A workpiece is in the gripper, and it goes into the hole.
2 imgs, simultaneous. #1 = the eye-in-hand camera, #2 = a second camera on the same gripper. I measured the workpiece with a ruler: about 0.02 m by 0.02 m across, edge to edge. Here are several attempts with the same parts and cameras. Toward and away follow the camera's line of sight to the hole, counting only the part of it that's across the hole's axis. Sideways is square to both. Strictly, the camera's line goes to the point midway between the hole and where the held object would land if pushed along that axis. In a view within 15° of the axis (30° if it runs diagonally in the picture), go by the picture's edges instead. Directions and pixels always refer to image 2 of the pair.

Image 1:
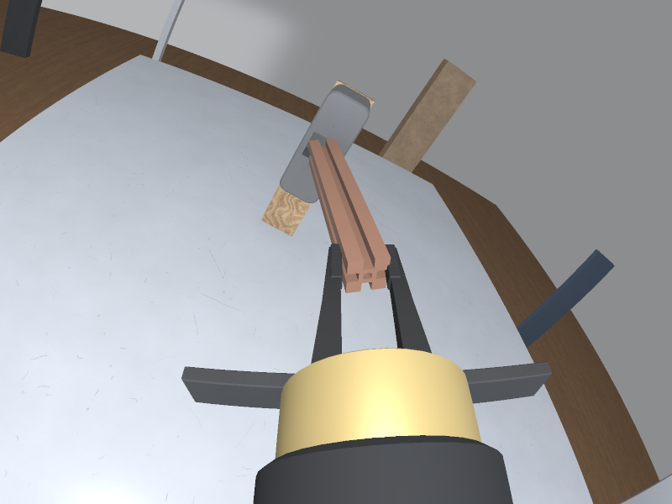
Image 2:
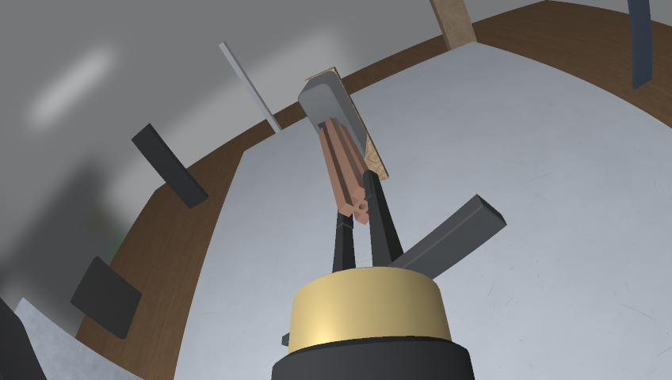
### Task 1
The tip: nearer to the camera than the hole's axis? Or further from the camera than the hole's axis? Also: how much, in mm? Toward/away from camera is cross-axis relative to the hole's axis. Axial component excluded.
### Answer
Nearer, 2 mm
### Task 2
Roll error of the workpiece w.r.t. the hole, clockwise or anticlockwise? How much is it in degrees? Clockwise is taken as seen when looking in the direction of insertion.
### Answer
Anticlockwise, 28°
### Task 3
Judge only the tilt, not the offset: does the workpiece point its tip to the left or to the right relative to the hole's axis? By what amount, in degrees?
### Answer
Left, 13°
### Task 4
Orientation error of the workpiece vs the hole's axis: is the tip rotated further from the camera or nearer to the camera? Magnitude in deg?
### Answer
Further, 14°
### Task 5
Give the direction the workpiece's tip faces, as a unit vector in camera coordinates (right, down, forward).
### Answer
[-0.14, -0.52, 0.84]

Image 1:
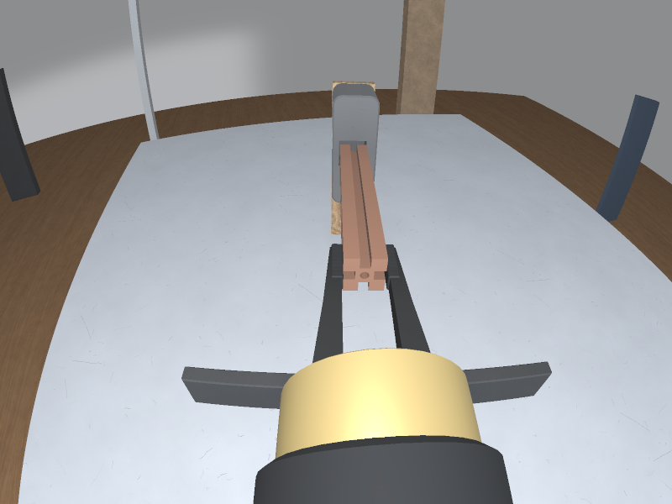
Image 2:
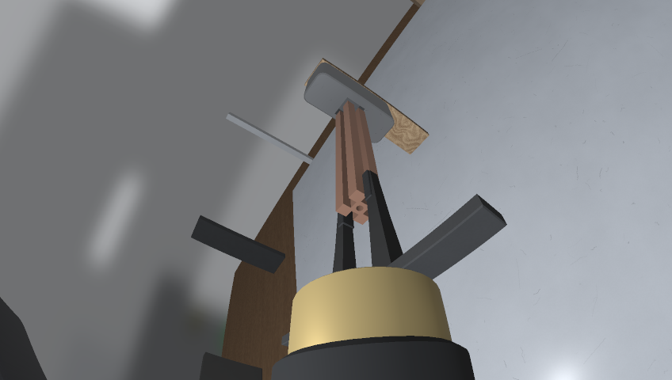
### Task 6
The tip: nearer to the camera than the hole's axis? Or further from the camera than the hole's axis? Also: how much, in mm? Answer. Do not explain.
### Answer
0 mm
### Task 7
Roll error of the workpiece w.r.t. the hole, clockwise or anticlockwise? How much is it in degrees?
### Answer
0°
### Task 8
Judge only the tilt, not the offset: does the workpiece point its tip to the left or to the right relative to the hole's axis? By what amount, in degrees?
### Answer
0°
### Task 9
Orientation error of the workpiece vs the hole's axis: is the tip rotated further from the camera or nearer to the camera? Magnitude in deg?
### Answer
0°
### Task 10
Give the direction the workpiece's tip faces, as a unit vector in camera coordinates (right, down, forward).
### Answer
[0.00, -0.63, 0.78]

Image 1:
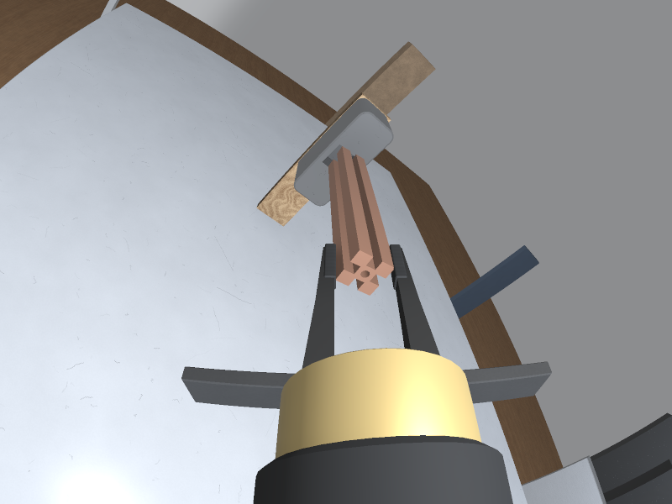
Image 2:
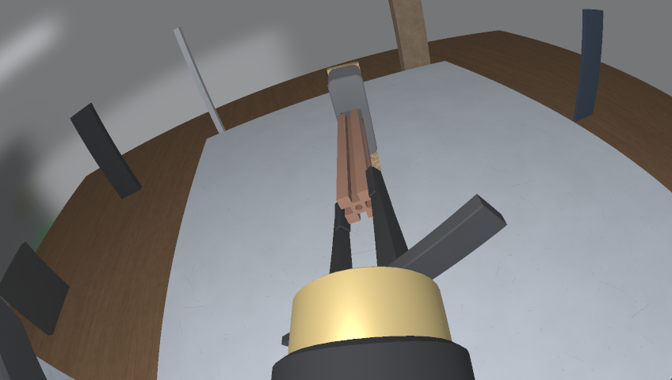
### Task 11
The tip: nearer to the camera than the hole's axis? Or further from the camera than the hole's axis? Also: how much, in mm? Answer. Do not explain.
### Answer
Nearer, 7 mm
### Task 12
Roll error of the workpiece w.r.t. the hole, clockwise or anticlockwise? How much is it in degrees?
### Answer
Anticlockwise, 9°
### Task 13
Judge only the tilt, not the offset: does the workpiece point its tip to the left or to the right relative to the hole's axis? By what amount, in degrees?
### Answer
0°
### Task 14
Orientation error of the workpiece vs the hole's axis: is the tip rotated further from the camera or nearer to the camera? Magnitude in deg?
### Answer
Further, 3°
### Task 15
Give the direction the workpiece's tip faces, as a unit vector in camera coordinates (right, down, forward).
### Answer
[0.01, -0.58, 0.81]

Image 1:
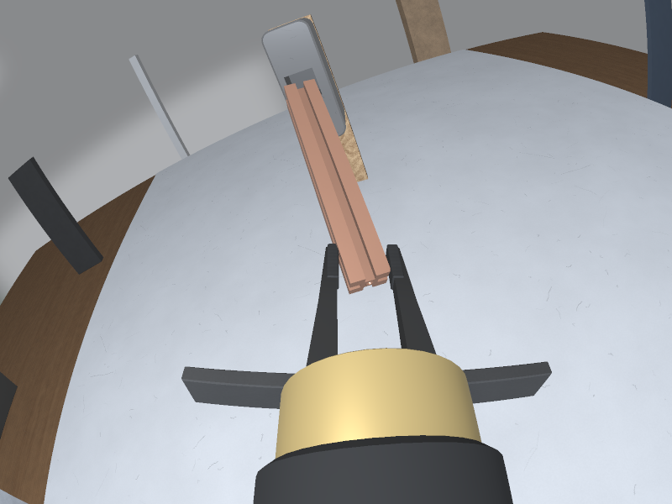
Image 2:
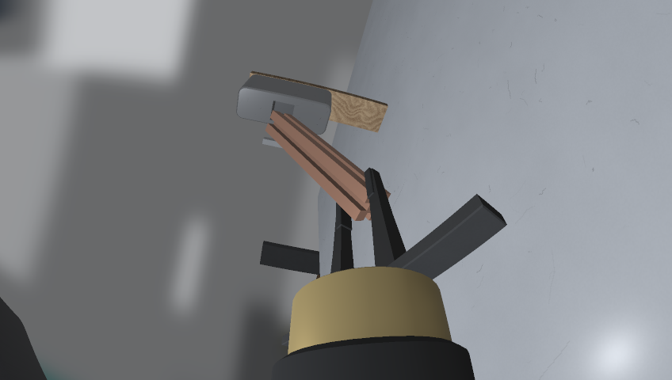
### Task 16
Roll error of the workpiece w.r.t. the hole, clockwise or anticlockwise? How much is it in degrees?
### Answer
Clockwise, 13°
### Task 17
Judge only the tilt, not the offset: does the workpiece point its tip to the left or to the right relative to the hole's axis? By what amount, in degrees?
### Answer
Left, 31°
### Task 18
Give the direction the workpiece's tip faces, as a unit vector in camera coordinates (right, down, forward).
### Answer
[-0.56, -0.54, 0.63]

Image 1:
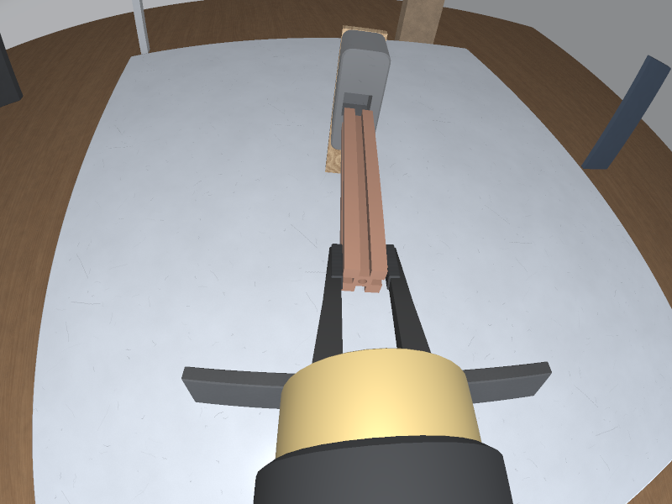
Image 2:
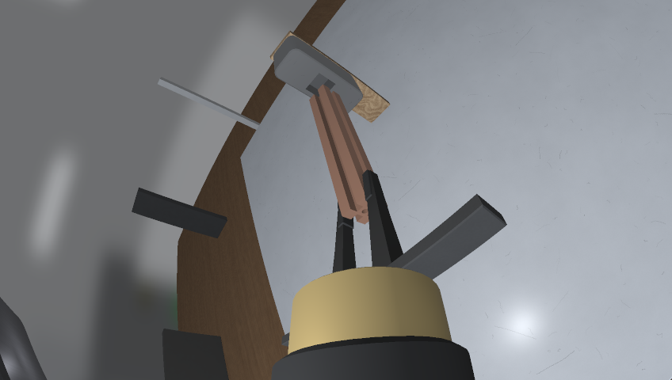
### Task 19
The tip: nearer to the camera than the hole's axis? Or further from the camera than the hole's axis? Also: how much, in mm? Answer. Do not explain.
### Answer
0 mm
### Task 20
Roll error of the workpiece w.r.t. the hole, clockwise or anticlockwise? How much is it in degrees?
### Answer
0°
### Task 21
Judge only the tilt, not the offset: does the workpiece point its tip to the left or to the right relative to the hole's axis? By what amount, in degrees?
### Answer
0°
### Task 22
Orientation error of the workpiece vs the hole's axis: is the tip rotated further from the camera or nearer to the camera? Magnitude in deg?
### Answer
0°
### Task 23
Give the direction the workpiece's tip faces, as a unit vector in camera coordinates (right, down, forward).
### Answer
[-0.21, -0.73, 0.65]

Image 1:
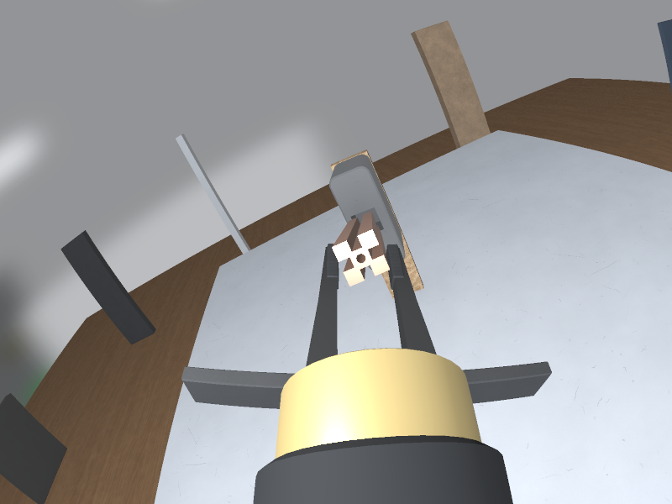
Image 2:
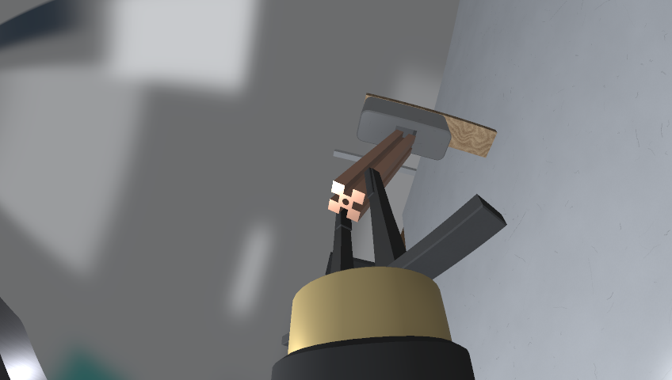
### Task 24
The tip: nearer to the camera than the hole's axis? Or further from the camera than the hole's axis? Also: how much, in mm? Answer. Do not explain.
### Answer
Further, 2 mm
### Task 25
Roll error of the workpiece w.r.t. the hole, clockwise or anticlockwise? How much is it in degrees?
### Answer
Anticlockwise, 1°
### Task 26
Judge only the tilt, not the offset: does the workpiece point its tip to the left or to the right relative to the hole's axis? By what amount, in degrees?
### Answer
Right, 14°
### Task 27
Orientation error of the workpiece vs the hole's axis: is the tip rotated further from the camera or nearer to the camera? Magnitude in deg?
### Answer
Further, 12°
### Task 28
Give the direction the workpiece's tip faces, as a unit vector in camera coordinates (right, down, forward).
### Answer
[0.45, -0.40, 0.80]
